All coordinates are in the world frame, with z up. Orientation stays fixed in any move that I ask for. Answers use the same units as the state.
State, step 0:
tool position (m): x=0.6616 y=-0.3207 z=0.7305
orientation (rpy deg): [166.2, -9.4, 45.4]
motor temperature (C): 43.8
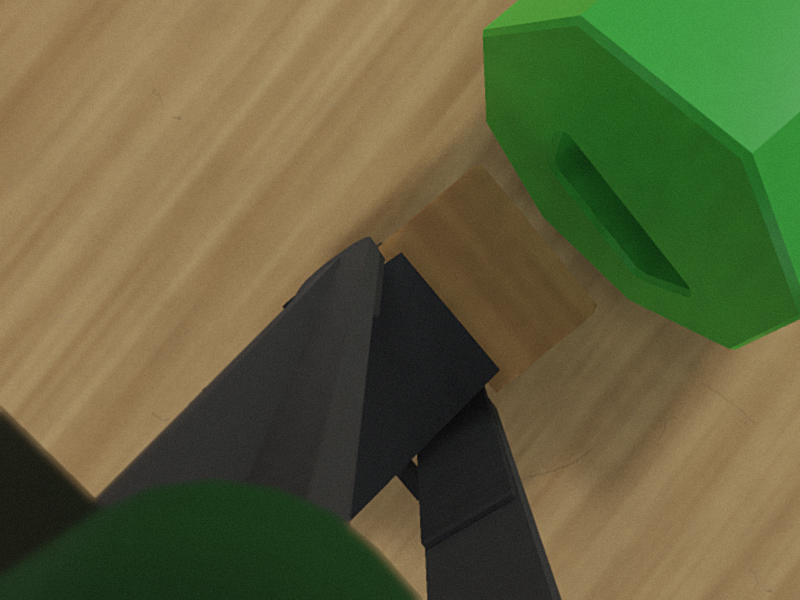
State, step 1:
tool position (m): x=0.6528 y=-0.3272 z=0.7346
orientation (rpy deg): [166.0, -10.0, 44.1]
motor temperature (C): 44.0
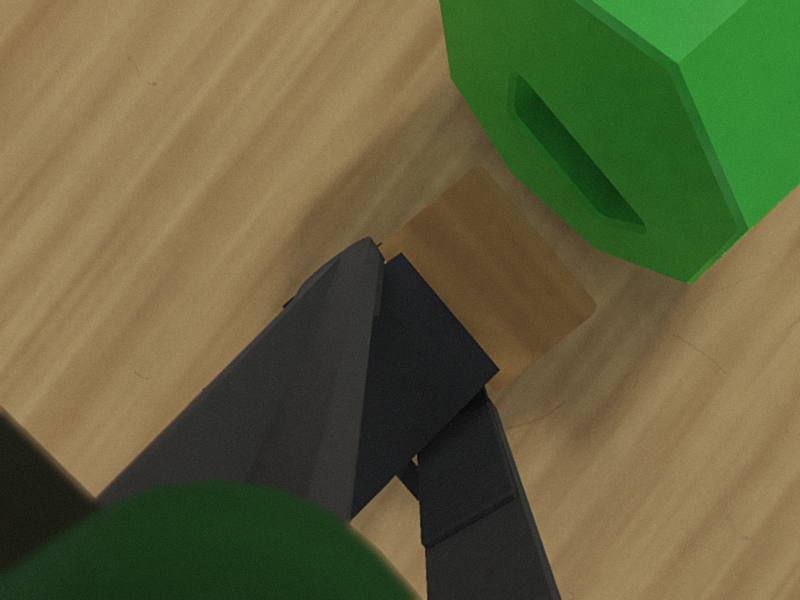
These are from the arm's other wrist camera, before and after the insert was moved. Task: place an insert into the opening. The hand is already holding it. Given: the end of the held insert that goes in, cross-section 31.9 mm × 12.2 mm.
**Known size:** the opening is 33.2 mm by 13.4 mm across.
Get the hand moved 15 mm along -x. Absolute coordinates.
x=0.6378 y=-0.3272 z=0.7346
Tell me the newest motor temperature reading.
44.0 C
